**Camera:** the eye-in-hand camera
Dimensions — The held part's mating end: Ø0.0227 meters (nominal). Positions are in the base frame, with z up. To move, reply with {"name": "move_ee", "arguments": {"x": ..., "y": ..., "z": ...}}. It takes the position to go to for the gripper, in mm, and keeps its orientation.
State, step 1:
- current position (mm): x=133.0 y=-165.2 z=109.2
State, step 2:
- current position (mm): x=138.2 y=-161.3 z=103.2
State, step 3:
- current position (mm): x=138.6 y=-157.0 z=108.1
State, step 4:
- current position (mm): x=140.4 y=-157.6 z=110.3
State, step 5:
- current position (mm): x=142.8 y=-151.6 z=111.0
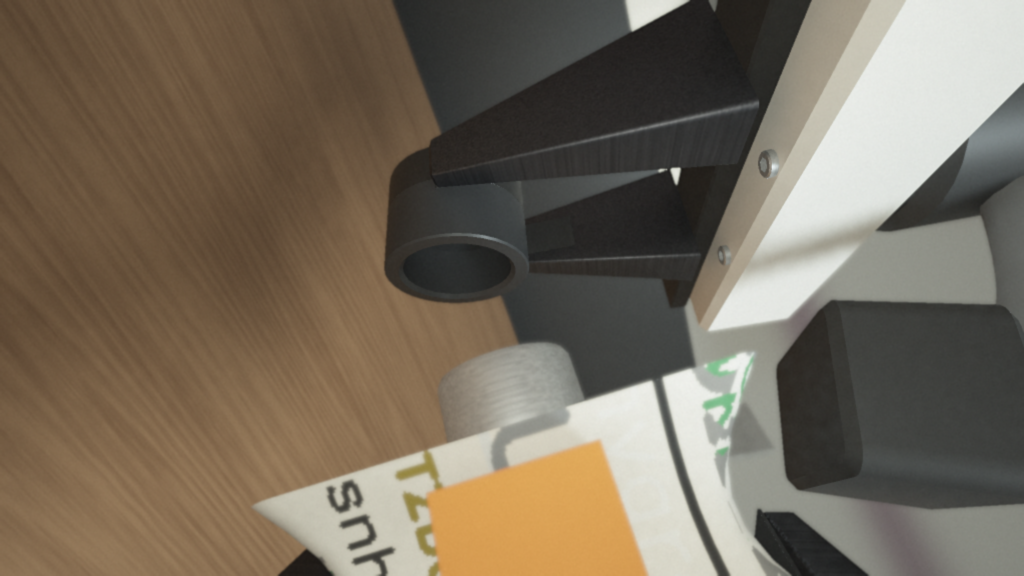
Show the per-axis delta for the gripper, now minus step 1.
x=9.8 y=13.6 z=1.8

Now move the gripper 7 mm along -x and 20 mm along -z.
{"name": "move_ee", "arguments": {"x": 135.8, "y": -151.6, "z": 91.0}}
